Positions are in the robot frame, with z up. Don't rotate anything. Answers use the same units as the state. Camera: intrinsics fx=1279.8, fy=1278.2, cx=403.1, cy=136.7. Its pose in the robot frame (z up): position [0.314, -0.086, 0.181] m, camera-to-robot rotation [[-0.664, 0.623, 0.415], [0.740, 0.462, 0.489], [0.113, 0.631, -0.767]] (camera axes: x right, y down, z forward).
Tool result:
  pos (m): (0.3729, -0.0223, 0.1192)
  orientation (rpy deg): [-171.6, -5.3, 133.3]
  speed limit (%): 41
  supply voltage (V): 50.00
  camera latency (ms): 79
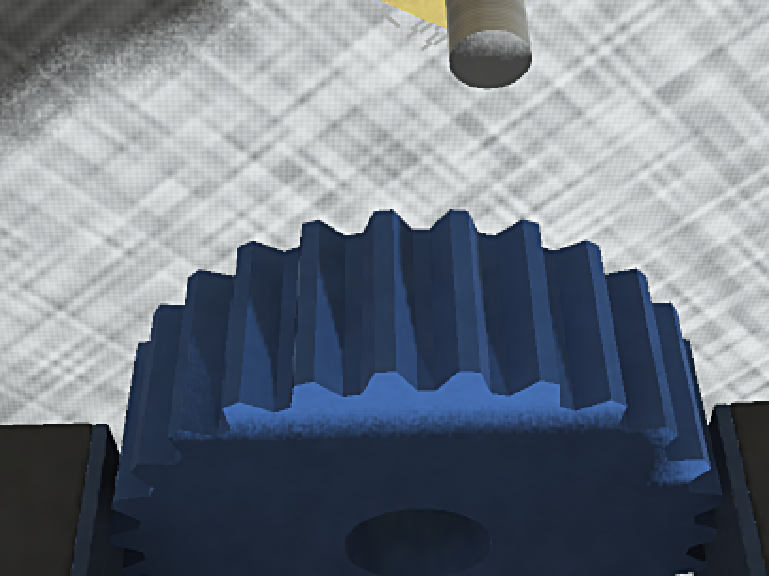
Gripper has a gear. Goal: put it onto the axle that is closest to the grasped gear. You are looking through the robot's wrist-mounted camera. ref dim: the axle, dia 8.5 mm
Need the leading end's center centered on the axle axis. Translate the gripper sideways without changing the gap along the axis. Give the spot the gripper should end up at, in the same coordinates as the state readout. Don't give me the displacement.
(0.3657, -0.0168, 0.1202)
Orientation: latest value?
[-171.6, -5.3, 133.3]
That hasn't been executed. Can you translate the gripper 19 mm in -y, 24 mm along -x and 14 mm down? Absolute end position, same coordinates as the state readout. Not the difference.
(0.3489, -0.0413, 0.1052)
